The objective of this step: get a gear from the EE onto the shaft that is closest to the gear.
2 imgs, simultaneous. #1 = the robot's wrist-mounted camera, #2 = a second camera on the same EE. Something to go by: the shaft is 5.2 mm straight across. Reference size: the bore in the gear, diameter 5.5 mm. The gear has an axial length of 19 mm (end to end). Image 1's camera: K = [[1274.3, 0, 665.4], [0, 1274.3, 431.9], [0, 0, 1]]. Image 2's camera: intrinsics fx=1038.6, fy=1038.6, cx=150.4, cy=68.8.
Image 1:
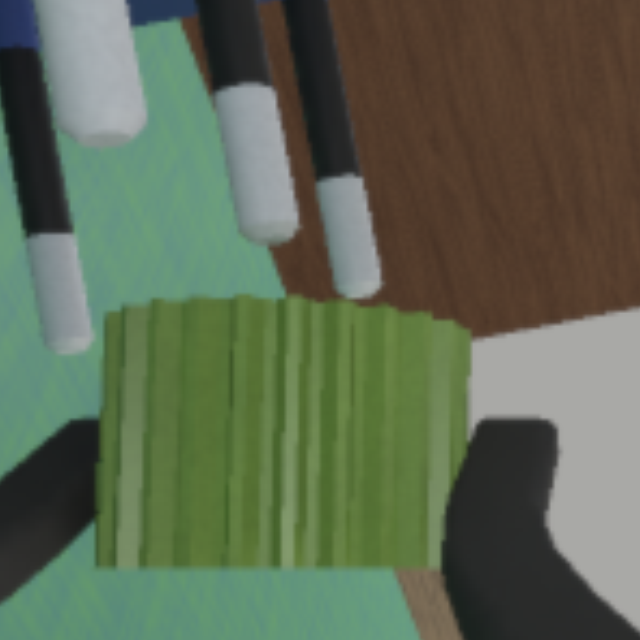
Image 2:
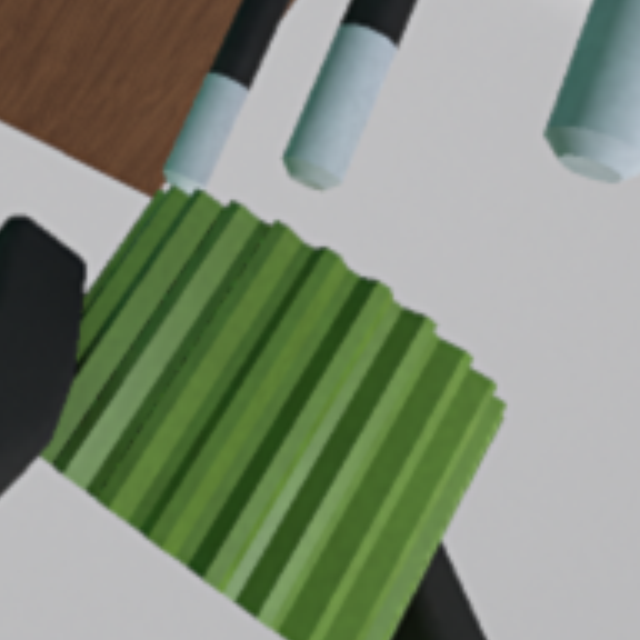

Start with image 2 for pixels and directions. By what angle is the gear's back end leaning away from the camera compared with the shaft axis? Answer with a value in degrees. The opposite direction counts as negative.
-8
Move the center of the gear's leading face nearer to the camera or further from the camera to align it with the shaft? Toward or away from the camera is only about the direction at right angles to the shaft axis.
further
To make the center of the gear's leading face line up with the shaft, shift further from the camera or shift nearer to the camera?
further
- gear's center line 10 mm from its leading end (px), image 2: (245, 426)
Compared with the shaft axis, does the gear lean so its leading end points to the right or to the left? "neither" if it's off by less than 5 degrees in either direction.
right
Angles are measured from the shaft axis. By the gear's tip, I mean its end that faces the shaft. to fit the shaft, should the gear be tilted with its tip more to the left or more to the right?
left
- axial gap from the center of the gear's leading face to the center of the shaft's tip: 9.1 mm
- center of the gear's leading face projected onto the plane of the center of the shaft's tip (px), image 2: (363, 193)
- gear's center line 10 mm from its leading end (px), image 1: (291, 450)
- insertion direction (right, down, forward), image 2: [0.42, -0.88, 0.23]
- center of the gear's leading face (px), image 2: (318, 306)
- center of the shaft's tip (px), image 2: (306, 182)
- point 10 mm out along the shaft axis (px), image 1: (292, 352)
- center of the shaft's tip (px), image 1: (271, 241)
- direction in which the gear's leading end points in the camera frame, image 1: [0.00, -1.00, 0.09]
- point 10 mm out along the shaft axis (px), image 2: (257, 298)
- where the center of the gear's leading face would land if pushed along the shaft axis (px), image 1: (274, 222)
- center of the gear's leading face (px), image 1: (294, 329)
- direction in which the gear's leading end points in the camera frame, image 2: [0.56, -0.76, 0.32]
